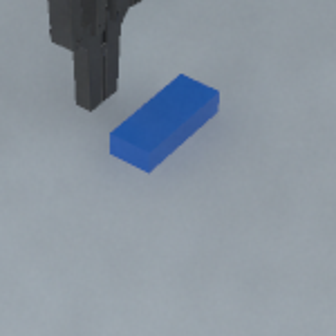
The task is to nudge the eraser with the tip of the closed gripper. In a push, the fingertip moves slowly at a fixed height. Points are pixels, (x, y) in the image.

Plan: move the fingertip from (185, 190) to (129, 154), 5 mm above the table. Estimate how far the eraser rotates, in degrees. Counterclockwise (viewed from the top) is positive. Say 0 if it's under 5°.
-24
